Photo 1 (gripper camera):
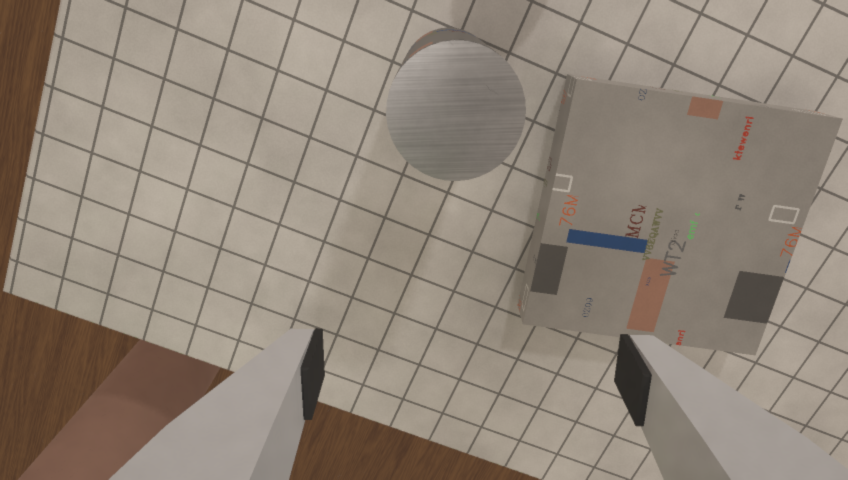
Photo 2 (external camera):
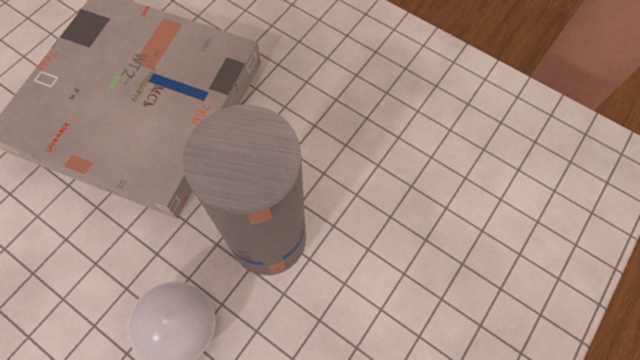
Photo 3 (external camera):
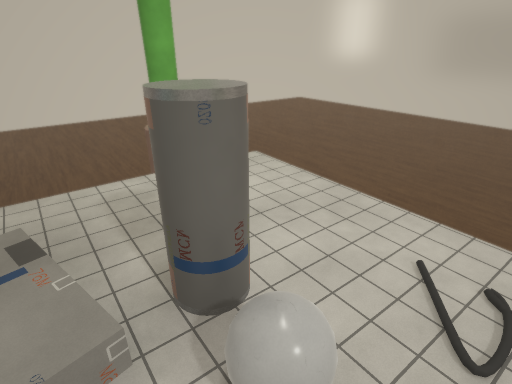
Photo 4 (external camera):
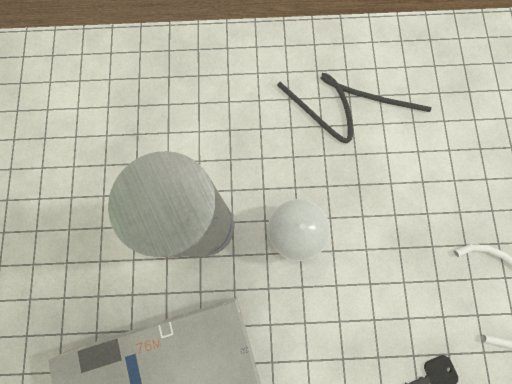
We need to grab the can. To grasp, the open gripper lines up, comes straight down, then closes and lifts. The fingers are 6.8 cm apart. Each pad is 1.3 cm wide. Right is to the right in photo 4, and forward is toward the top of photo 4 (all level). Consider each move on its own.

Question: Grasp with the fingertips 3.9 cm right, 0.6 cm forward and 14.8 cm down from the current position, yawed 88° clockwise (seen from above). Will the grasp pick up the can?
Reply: Yes.

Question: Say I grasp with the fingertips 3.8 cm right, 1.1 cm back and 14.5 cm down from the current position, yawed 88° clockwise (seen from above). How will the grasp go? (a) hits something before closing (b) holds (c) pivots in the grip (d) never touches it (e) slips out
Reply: e

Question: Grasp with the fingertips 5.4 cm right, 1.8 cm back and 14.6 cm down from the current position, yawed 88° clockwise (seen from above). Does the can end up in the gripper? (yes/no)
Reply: no

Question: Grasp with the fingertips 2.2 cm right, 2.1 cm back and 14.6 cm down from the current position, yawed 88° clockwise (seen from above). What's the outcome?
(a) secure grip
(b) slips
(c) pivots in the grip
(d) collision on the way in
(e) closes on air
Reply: d

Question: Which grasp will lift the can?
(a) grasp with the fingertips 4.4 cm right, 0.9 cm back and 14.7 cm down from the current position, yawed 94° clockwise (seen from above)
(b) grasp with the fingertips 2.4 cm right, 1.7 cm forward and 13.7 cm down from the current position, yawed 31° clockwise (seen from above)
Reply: (b)

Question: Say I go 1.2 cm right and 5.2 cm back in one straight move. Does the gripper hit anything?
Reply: No.
